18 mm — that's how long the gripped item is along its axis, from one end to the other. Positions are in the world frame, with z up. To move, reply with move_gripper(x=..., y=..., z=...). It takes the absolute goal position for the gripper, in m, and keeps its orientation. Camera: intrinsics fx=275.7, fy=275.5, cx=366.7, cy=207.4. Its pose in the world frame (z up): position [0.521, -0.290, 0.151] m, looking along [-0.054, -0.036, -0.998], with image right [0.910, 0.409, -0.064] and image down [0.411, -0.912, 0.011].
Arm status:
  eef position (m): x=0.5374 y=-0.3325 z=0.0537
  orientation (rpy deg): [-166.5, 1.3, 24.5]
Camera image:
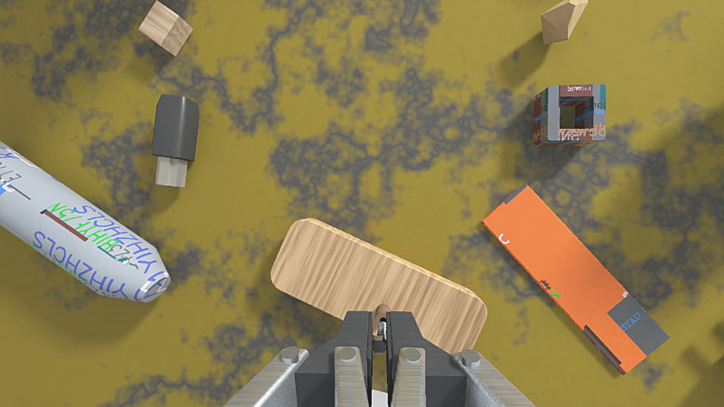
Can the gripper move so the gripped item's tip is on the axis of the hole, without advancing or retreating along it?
move_gripper(x=0.5399, y=-0.3380, z=0.0537)
